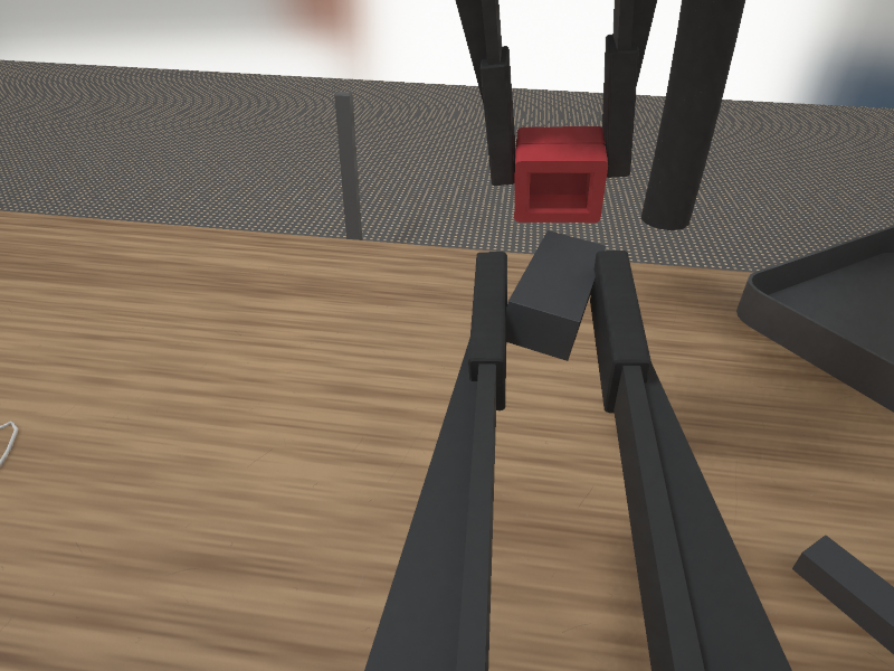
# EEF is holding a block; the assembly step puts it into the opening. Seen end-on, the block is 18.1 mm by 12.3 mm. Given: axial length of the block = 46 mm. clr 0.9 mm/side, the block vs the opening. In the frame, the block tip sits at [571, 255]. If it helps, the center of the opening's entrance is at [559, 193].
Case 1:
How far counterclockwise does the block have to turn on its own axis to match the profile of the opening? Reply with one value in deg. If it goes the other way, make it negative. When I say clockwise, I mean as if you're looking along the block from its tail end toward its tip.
+8
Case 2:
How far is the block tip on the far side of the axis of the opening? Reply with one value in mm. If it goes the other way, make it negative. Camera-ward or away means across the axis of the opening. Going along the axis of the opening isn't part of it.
+3.6
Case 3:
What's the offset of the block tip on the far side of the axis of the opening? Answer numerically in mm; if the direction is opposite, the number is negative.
+3.6
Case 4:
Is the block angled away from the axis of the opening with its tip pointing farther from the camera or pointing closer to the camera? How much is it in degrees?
15° farther
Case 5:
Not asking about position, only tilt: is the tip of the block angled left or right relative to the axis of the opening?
Right
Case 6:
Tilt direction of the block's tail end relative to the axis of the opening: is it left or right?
Left
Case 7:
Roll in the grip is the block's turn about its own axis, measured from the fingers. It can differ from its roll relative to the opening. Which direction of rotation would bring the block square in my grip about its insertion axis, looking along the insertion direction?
Counterclockwise
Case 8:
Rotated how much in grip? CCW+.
-10°
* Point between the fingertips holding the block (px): [549, 277]
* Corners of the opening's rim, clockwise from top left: [530, 175], [590, 174], [586, 210], [529, 210]
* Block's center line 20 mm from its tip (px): [558, 284]
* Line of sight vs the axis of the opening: 33°
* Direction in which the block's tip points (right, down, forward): [0.35, -0.52, 0.78]
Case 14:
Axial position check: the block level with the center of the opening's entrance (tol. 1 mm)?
No
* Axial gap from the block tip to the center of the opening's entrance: 29.5 mm
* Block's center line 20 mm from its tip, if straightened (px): [574, 299]
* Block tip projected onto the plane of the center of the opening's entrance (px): [568, 201]
